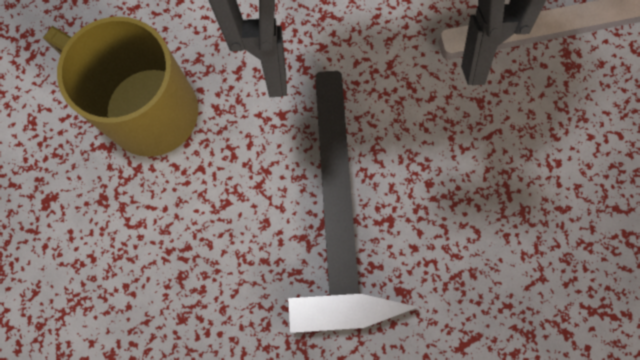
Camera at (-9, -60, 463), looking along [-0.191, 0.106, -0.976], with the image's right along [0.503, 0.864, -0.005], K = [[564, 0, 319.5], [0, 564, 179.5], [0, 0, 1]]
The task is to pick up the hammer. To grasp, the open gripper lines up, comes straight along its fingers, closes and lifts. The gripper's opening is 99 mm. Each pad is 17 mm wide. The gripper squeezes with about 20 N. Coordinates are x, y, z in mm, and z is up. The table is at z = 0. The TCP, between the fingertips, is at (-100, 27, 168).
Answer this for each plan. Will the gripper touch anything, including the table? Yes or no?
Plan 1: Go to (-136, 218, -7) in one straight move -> Yes
